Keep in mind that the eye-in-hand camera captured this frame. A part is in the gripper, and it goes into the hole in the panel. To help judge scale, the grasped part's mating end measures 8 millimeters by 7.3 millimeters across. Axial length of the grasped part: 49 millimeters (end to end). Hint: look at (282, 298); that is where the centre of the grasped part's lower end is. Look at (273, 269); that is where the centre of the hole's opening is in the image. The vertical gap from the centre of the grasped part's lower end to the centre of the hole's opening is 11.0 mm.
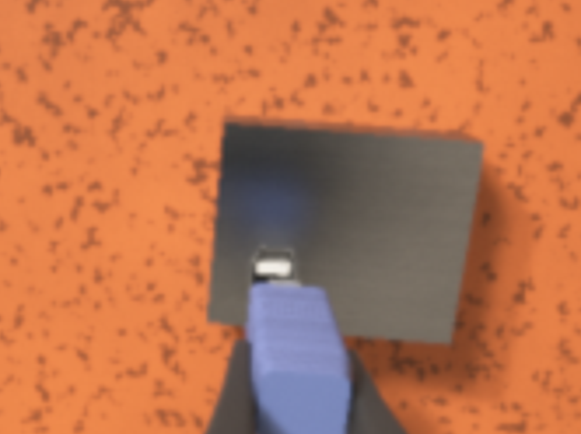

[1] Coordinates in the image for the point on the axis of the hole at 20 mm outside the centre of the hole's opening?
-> (278, 300)
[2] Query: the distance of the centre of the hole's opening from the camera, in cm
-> 17.6 cm
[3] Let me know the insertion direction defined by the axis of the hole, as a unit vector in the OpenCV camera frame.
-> [0.06, -0.30, 0.95]
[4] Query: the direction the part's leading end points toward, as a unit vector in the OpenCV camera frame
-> [0.06, -0.30, 0.95]
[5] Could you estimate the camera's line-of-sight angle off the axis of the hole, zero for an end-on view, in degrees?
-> 16°
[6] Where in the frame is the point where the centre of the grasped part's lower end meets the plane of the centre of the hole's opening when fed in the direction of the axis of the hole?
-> (279, 281)
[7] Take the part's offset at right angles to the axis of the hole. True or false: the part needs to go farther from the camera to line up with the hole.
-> False
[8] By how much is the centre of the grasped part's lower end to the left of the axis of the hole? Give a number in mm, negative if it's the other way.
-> -0.8
